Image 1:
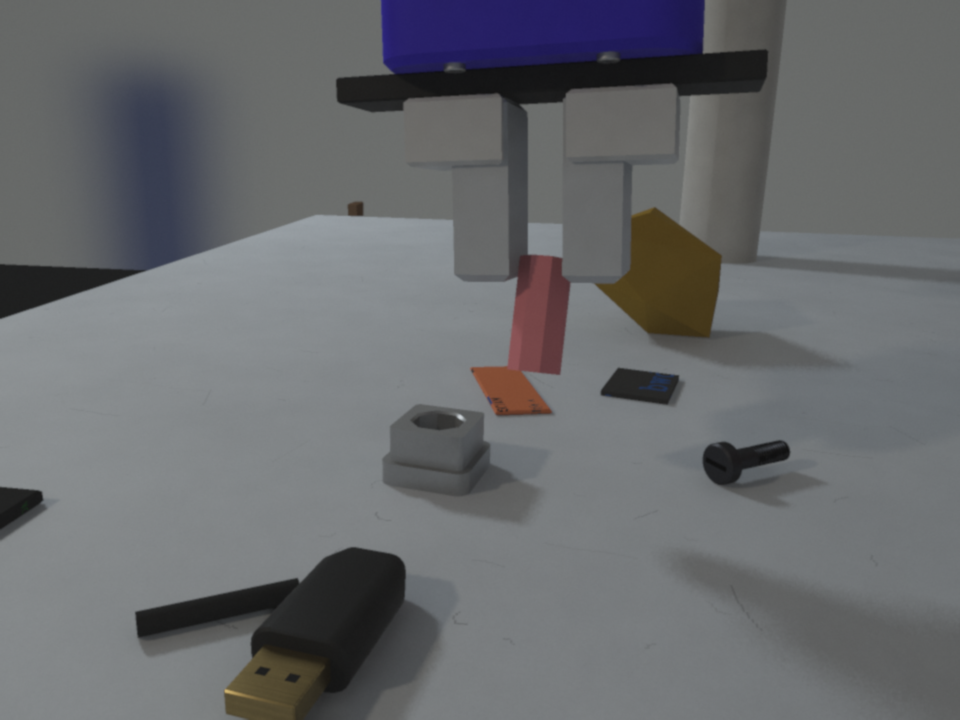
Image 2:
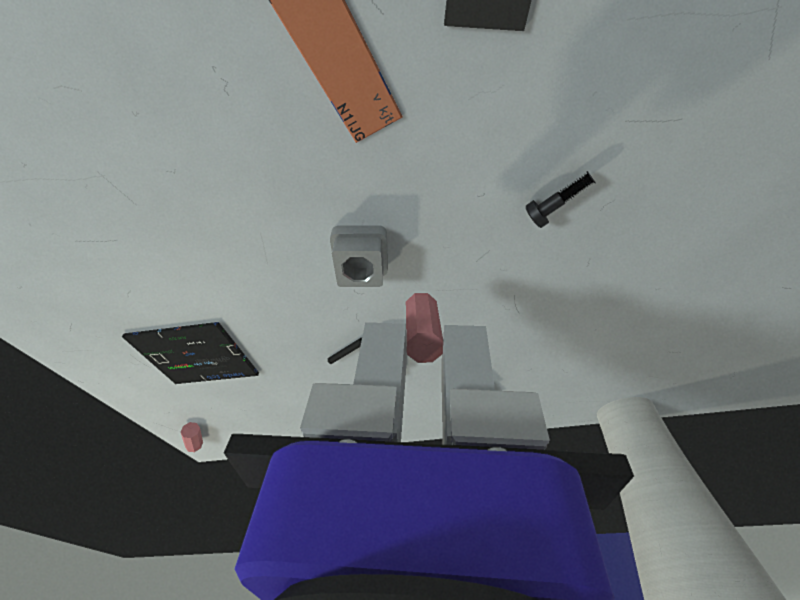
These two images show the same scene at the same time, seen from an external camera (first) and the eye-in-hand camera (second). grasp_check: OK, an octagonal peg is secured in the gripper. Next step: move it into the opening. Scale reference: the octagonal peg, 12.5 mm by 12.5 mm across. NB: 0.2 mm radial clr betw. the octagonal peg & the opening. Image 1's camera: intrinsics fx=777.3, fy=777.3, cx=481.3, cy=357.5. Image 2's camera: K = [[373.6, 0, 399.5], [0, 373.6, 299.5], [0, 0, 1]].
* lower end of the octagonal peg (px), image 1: (533, 372)
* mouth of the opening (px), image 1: (438, 419)
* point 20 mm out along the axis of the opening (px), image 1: (439, 348)
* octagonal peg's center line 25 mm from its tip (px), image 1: (545, 272)
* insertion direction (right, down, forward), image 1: [-0.03, 0.96, 0.27]
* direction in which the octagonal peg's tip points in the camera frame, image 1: [-0.11, 0.99, 0.00]
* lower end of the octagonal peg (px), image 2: (421, 306)
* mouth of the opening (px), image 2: (358, 269)
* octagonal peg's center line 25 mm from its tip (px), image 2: (424, 342)
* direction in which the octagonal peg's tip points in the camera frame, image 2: [0.00, -0.49, 0.87]
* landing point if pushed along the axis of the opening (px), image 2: (419, 277)
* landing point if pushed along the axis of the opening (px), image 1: (530, 439)
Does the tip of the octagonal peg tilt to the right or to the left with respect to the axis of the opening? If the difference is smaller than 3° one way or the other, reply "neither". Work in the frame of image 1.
left
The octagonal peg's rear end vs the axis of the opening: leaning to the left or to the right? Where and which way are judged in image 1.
right
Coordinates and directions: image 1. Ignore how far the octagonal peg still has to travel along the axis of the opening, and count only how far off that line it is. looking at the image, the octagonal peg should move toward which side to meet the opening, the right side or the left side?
the left side
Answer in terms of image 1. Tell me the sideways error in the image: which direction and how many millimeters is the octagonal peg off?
Right, 24.3 mm
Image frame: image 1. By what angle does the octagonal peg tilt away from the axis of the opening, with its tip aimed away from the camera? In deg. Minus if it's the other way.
-16.0
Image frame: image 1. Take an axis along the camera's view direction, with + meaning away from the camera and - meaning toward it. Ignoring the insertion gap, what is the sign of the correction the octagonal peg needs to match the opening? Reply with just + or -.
+
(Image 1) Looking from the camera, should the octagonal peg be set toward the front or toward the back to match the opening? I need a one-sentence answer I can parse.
It should be set toward the back.
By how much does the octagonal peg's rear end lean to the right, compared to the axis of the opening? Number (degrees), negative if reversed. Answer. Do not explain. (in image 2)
-0.8
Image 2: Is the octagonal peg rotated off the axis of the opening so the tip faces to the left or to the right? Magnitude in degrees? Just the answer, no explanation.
right, 0.8°
